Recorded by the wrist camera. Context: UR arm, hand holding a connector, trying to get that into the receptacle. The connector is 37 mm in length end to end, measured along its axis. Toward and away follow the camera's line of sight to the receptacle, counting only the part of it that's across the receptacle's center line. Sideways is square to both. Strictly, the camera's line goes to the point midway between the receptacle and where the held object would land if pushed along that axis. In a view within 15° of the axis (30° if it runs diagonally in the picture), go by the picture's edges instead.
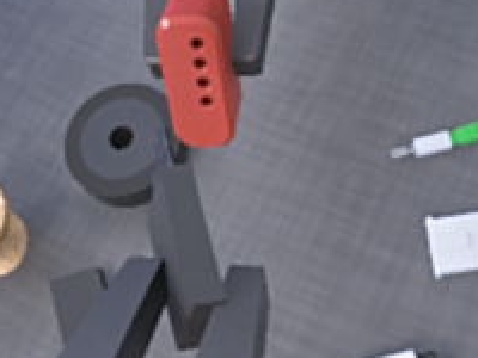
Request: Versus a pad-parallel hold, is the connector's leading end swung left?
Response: Yes
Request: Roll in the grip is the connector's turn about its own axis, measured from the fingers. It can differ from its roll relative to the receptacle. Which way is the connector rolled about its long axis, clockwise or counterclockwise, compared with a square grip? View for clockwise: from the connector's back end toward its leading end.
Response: Clockwise
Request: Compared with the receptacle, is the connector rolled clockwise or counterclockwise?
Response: Clockwise
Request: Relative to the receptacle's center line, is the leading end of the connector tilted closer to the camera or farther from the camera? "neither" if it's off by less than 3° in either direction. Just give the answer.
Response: Closer
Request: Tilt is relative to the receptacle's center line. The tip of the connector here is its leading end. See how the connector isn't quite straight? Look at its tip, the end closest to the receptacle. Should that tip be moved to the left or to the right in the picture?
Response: Right
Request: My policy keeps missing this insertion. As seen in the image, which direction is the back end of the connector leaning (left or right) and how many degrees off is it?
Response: Right, 24 degrees
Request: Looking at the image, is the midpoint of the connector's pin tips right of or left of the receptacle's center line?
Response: Left
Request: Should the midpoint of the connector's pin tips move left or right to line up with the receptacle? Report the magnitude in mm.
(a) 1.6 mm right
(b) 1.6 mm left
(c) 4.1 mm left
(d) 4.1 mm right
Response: d
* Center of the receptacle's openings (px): (201, 74)
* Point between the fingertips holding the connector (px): (200, 276)
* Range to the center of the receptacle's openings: 18.4 cm
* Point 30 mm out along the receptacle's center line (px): (177, 159)
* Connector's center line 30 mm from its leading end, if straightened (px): (126, 261)
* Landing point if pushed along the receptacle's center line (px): (182, 76)
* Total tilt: 27°
